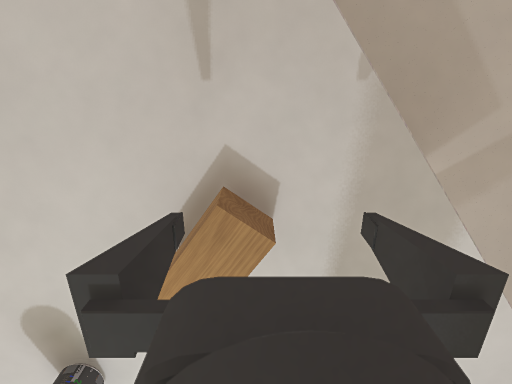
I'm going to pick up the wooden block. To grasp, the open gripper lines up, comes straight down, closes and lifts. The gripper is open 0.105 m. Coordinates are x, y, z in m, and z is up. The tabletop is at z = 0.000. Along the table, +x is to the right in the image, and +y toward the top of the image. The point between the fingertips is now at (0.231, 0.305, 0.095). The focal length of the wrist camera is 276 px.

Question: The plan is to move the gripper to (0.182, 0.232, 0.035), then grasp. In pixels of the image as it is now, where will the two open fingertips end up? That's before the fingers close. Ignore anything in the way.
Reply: (152, 266) and (270, 266)

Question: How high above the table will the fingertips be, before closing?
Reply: 0.035 m

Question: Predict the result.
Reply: It's held firmly, and lifts cleanly.
